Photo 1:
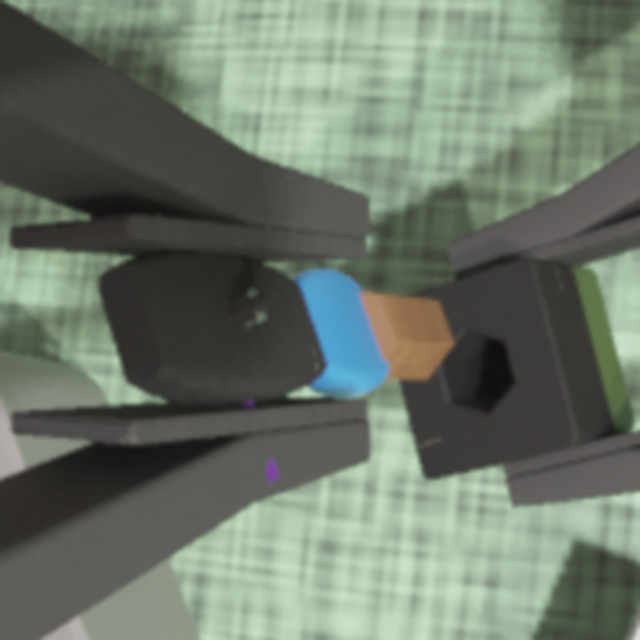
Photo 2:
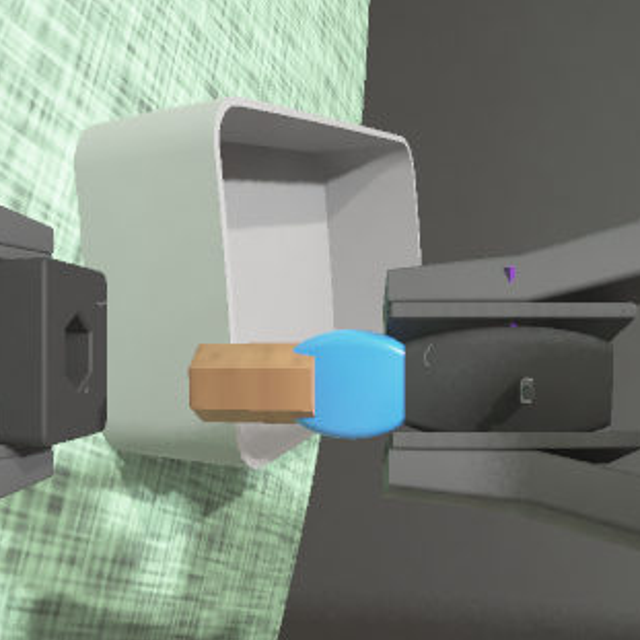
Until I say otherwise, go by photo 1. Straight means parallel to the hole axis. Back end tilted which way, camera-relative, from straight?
Toward the camera.
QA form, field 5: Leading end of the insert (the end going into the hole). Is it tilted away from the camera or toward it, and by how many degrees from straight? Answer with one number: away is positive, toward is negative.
5°
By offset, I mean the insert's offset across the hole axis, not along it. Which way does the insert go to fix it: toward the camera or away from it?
Away from the camera, 1.3 mm.
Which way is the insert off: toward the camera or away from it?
Toward the camera, 1.3 mm.
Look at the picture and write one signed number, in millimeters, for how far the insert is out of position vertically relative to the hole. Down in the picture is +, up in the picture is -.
-4.7 mm
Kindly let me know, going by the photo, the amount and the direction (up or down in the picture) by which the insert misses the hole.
Up, 4.7 mm
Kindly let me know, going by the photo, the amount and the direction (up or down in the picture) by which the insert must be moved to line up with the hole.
Down, 4.7 mm
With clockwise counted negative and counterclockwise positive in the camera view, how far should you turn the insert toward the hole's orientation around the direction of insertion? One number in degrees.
-7°
